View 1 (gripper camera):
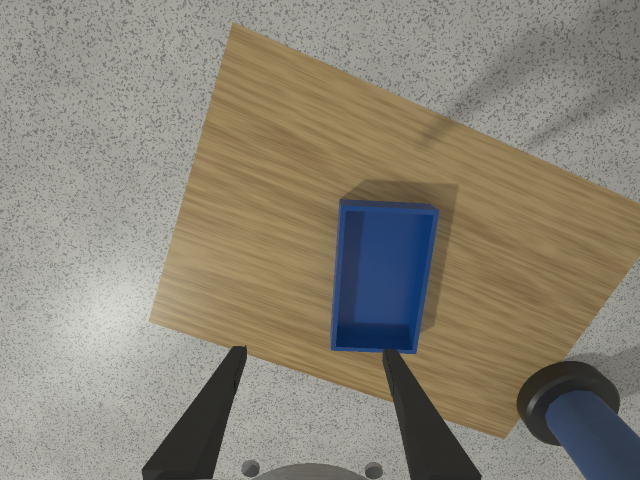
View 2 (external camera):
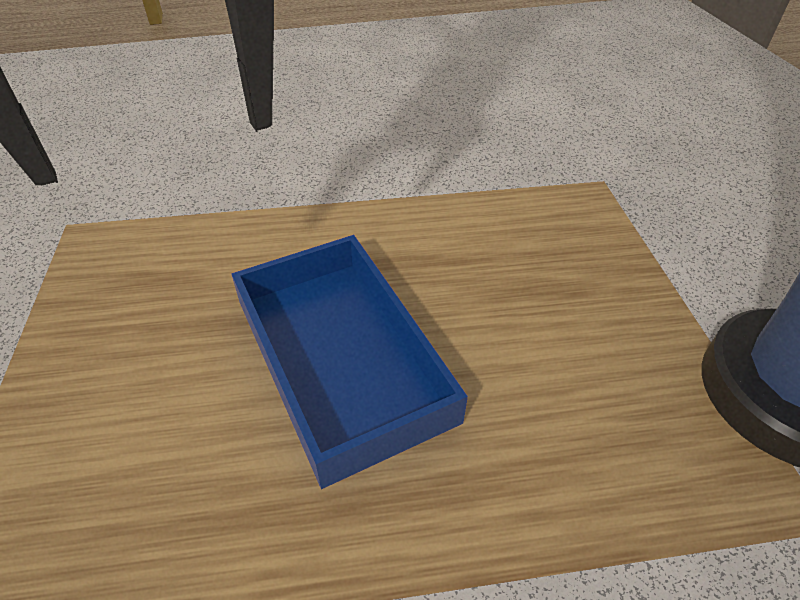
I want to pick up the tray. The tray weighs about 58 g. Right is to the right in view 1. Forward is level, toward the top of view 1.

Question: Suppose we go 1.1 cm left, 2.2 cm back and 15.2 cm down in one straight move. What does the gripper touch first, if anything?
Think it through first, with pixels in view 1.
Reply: Path of the gripper's tip: [314, 352] to [305, 272]
Height above the table: 13.7 cm to -1.4 cm
After 13.7 cm, a finger hits the tray at [344, 282].
Answer: The tray
